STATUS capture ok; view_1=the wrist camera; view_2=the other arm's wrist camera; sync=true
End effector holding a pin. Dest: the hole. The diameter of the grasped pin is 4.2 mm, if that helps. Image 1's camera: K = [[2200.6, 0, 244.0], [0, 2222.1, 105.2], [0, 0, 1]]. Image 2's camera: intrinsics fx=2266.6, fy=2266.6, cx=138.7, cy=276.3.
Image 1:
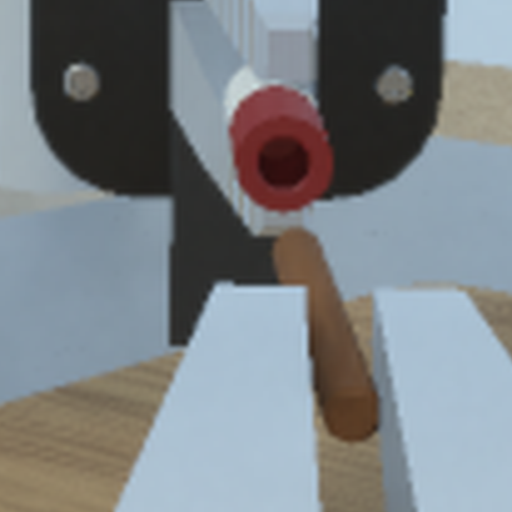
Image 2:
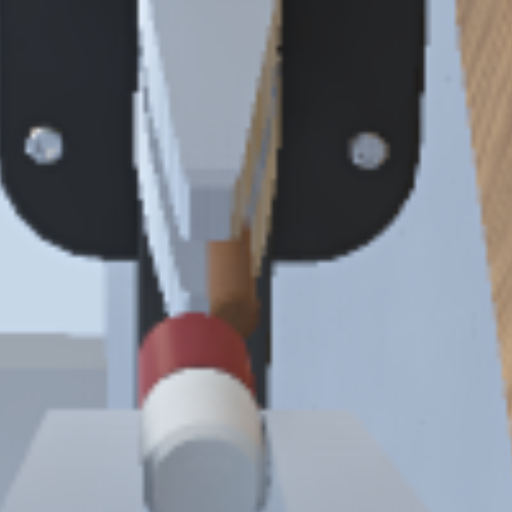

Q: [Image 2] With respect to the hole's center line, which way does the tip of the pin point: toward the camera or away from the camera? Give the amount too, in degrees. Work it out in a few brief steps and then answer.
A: Tip at (234, 318)
20 mm back along its center line: (230, 262)
If it were straight, that would be at (223, 253)
The difference has a component of 10.2 px away from the camera
At about 10.44 px/mm, that's 10.2 / 10.44 = 1.0 mm
Its tail end leans asin(1.0 / 20) = 3° that way, so its tip points toward the camera
Answer: 3° toward

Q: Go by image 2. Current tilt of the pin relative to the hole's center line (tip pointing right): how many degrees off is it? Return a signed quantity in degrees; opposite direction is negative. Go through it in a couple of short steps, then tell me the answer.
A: Tip at (234, 318)
20 mm back along its center line: (230, 262)
If it were straight, that would be at (223, 253)
The difference has a component of 6.0 px right
At about 10.87 px/mm, that's 6.0 / 10.87 = 0.6 mm
Its tail end leans asin(0.6 / 20) = 2° that way, so its tip points left
Answer: -2

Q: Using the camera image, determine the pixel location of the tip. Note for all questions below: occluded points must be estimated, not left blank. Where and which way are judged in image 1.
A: (296, 250)

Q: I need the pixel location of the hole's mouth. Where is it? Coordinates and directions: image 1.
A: (284, 164)

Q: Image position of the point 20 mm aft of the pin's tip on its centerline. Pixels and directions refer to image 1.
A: (326, 336)

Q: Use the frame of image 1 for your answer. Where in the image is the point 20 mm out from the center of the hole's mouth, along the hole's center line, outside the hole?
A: (299, 227)

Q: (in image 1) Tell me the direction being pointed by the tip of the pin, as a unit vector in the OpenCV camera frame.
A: [-0.09, -0.26, 0.96]

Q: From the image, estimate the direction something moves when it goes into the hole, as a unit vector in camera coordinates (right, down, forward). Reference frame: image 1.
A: [-0.05, -0.22, 0.97]

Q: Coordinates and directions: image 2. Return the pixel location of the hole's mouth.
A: (193, 366)

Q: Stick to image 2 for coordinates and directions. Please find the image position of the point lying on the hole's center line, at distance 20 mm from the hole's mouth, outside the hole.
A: (185, 292)

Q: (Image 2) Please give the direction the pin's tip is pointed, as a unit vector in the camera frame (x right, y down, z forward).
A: [-0.02, 0.24, -0.97]

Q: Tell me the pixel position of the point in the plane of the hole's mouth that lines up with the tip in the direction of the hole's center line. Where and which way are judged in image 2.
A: (242, 369)

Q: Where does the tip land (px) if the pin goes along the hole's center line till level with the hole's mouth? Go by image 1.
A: (285, 206)

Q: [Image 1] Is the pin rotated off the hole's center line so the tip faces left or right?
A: left

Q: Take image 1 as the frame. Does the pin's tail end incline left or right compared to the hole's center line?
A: right

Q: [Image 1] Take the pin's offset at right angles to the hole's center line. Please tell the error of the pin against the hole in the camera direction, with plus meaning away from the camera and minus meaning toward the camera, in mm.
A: +3.8 mm

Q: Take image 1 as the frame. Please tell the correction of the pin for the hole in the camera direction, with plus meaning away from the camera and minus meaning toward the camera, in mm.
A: -3.8 mm
